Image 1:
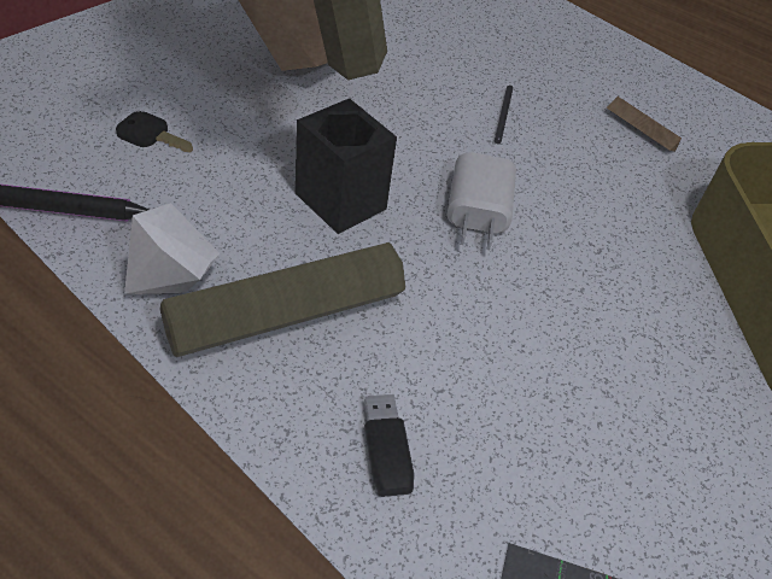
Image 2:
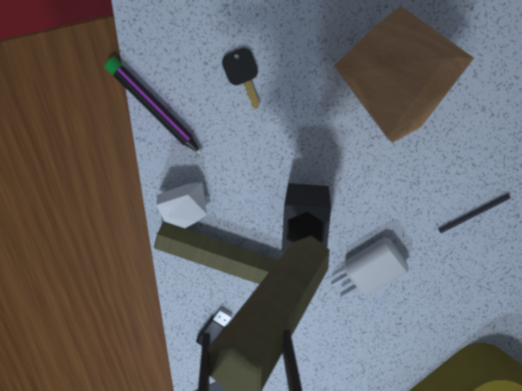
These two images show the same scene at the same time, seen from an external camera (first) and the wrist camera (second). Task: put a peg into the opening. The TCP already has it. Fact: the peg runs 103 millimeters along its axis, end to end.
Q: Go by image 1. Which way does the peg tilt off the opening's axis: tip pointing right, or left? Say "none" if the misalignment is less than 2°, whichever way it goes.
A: Right
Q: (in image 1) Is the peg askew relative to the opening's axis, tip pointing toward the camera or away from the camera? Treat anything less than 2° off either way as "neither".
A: Away
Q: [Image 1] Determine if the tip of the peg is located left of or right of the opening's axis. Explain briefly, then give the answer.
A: Tip at [358, 60], opening at [346, 128]
Gap along the axis ≈ 34.3 mm
Pushed straight in, it lands at [352, 125]
Its miss has a component of 5.3 px right
Scale that way ≈ 2.18 px/mm
Offset = 5.3 / 2.18 = 2.4 mm
Final answer: Right
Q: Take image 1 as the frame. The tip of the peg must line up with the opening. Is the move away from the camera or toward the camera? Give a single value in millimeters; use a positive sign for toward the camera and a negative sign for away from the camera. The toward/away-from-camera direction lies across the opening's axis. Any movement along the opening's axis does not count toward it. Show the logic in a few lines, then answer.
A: Image 1: tip at [358, 60], opening at [346, 128]
Image 2: tip at [311, 254], opening at [305, 230]
Let g be the gap along the axis, d the offset away from image 1's camera, and s the offset to the right in image 1
s ≈ 2.4 mm
In image 1 it looks 29.0 mm out along the axis: 0.79 g + 0.61 d = 29.0
In image 2 it looks 14.1 mm out along the axis: 0.42 g - 0.65 d + 0.63 s = 14.1
Solving: g = 34.5 mm, d = 2.9 mm
Final answer: +2.9
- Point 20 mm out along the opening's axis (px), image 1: [350, 91]
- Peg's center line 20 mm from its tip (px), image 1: [351, 23]
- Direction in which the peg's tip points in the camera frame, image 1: [0.12, 0.49, 0.86]
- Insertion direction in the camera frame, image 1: [-0.10, 0.65, 0.76]
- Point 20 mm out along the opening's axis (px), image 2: [305, 244]
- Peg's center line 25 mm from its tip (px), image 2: [297, 274]
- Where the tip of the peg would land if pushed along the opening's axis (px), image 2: [311, 230]
